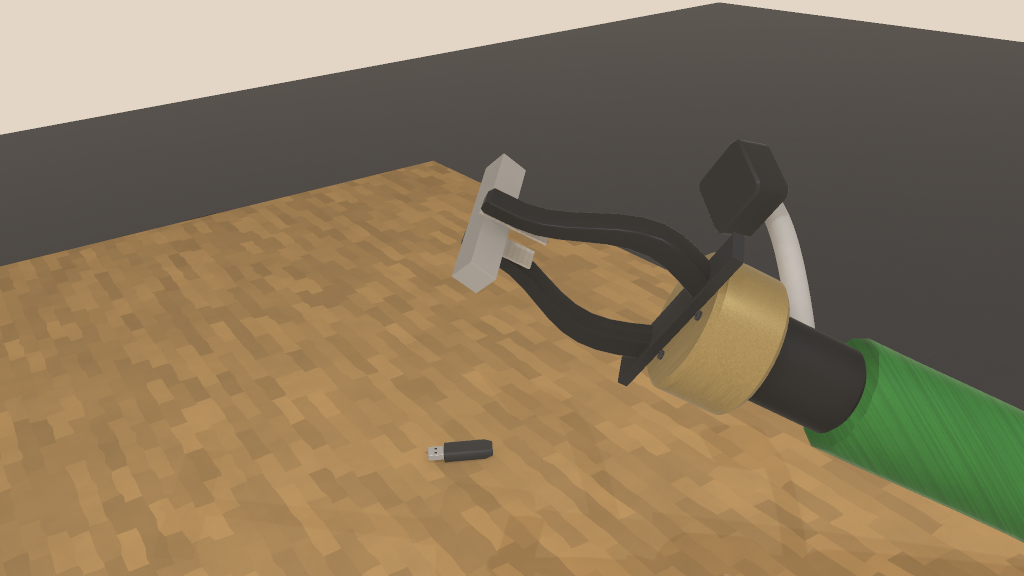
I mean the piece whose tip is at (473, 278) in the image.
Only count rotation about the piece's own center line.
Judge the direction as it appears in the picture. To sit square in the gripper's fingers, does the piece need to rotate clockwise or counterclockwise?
counterclockwise

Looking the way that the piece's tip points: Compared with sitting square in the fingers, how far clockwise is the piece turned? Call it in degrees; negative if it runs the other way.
-16.4
